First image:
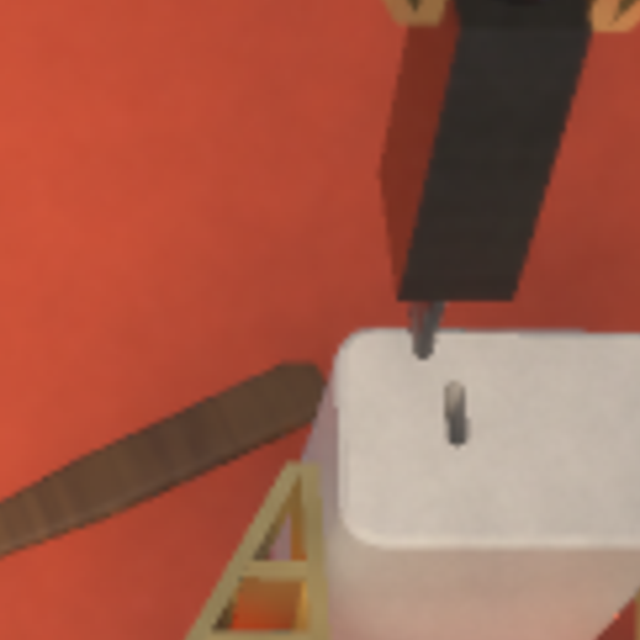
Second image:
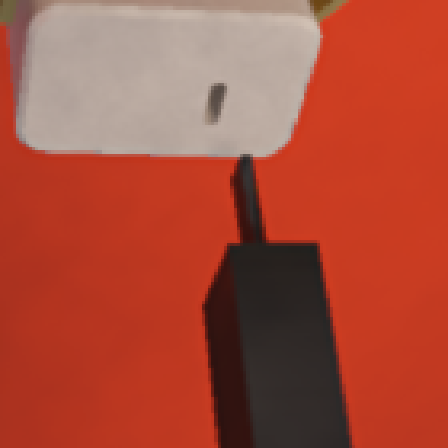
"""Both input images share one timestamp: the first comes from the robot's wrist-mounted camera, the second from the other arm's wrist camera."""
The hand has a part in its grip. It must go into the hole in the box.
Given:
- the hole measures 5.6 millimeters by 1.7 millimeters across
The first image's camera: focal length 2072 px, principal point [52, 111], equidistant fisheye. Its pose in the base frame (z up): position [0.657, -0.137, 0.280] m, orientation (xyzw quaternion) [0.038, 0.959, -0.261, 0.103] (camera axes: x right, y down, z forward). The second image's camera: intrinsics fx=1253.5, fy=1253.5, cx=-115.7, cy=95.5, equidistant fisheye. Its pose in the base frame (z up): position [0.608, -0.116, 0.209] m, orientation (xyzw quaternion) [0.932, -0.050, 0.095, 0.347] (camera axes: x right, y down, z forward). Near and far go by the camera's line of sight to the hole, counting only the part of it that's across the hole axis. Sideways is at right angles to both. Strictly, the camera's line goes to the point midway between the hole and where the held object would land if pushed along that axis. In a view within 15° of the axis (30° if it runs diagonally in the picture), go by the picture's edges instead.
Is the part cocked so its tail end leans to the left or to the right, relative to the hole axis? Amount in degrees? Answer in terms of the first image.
left, 5 deg
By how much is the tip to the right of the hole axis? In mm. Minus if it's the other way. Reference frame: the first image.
-5.2
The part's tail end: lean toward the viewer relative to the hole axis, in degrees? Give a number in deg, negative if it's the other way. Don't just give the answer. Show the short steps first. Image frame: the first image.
Tip at [419, 333]
30 mm back along its center line: [485, 69]
If it were straight, that would be at [496, 143]
The difference has a component of 69.2 px away from the viewer
At about 12.59 px/mm, that's 69.2 / 12.59 = 5.5 mm
Its tail end leans asin(5.5 / 30) = 11° that way, so its tip points toward the viewer
=> -11
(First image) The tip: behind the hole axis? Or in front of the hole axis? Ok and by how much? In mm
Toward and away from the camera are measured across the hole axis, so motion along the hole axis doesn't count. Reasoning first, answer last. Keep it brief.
The first image: tip at [419, 333], hole at [455, 413]
The second image: tip at [241, 167], hole at [214, 104]
Let g be the gap along the axis, d the offset away from the first image's camera, and s the offset to the right in the first image
s ≈ -5.2 mm
In the first image it looks 4.3 mm out along the axis: 0.42 g + 0.91 d + 0.03 s = 4.3
In the second image it looks 6.8 mm out along the axis: 0.68 g + 0.49 d - 0.54 s = 6.8
Solving: g = 3.5 mm, d = 3.3 mm
=> behind, 3.3 mm
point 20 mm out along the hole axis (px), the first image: [508, 304]
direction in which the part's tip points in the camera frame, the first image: [-0.02, 0.67, 0.74]
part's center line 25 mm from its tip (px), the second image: [275, 398]
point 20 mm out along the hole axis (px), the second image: [252, 256]
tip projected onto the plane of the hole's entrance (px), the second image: [235, 144]
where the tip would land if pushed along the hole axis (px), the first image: [412, 351]
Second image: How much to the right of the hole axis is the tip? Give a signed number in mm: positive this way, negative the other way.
1.0
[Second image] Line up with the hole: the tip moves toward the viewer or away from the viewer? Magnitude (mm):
toward, 6.1 mm
